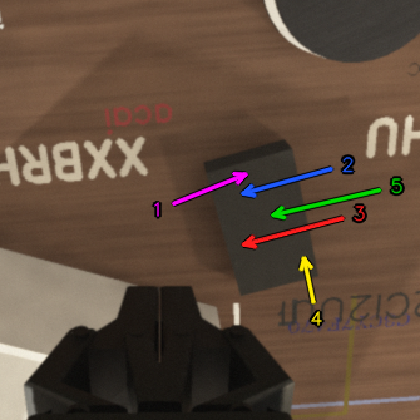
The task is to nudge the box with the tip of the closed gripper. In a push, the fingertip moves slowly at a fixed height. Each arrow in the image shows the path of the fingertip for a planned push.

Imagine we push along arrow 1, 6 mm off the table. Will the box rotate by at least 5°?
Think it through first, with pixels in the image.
The push goes from (173, 203) to (245, 174).
In the image, it goes mostly right.
The center of mass is at (261, 220). Projected to the push's height, it's at (260, 216).
The push's line passes above the center of mass.
Pushing right, above the center of mass, turns it clockwise.
Answer: Yes
